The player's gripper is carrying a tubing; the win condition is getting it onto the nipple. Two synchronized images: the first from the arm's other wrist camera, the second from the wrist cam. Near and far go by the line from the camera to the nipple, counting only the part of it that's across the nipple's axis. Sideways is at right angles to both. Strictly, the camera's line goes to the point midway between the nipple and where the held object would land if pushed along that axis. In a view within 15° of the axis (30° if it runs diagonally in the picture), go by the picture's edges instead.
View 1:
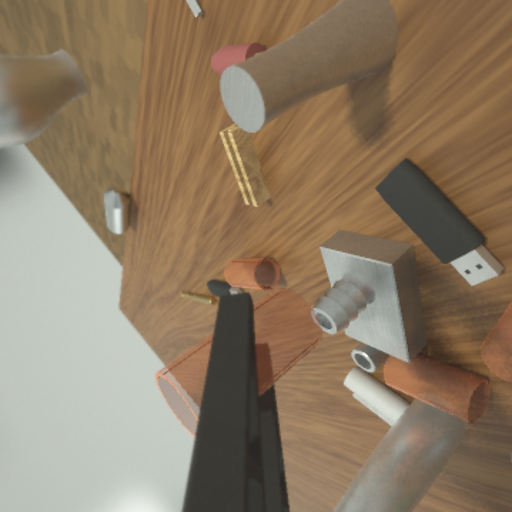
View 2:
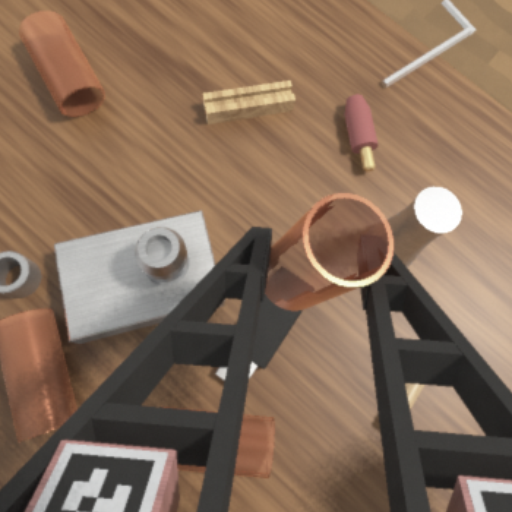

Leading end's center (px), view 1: (295, 317)
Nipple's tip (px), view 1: (323, 321)
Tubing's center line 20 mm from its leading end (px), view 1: (246, 355)
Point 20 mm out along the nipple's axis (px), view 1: (292, 351)
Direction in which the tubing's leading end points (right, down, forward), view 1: [0.72, -0.47, 0.51]
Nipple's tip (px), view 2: (158, 247)
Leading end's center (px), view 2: (293, 275)
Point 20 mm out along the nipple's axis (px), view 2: (150, 231)
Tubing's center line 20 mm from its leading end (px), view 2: (315, 260)
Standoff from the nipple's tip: 28.4 mm
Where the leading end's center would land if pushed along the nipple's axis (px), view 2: (282, 290)
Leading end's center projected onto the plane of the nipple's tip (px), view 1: (353, 264)
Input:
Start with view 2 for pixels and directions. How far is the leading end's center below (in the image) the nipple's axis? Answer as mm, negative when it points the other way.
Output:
14.3
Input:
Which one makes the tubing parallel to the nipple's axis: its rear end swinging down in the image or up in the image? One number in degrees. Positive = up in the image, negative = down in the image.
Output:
0
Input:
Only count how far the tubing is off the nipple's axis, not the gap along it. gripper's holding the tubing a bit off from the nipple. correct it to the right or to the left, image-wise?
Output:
to the left
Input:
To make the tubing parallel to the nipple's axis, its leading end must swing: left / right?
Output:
Right
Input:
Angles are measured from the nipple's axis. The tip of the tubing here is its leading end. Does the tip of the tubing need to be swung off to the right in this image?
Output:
Yes.
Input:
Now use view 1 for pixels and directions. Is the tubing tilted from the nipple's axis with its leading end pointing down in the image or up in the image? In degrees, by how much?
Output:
4° down
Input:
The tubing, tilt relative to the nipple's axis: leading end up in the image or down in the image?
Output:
Down
